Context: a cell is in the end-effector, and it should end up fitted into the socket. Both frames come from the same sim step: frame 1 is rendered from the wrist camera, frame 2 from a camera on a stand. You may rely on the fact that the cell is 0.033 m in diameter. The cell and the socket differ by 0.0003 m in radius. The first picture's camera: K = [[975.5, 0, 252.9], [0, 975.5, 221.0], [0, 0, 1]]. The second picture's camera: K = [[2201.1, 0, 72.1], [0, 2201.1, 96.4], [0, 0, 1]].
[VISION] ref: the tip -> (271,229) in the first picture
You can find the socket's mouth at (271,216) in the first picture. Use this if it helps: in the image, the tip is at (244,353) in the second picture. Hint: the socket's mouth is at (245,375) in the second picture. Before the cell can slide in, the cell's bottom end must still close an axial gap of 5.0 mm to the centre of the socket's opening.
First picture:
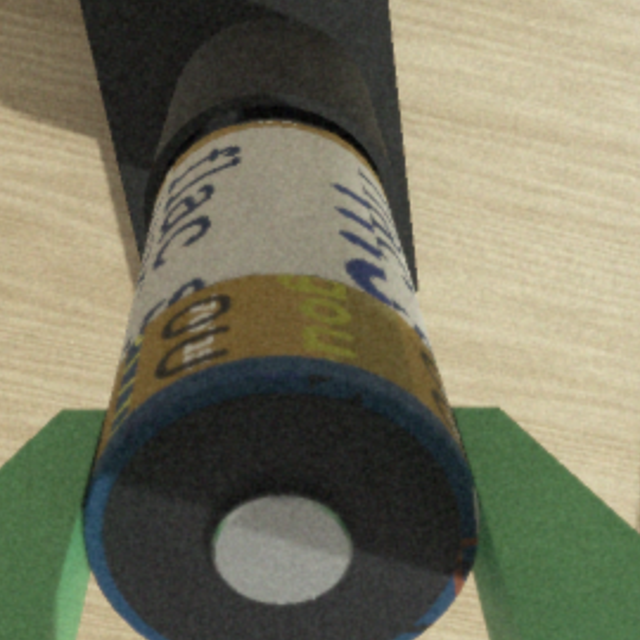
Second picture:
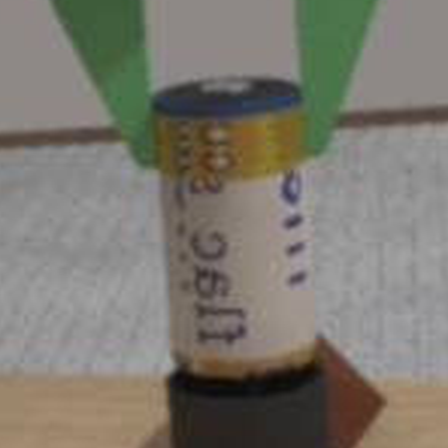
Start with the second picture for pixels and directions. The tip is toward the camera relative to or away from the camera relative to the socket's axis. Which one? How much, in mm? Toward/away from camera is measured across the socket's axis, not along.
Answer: 0 mm
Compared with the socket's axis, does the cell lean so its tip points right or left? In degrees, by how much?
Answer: Left, 1°
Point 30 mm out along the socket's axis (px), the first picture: (271,322)
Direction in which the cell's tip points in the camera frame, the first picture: [0.00, -0.42, 0.91]
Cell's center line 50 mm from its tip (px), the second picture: (229,139)
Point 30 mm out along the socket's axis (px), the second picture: (235,247)
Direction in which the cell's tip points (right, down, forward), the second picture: [0.08, 0.98, 0.19]
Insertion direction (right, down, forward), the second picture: [0.09, 0.98, 0.19]
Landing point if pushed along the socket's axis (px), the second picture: (245,375)
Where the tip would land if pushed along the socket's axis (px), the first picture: (271,214)
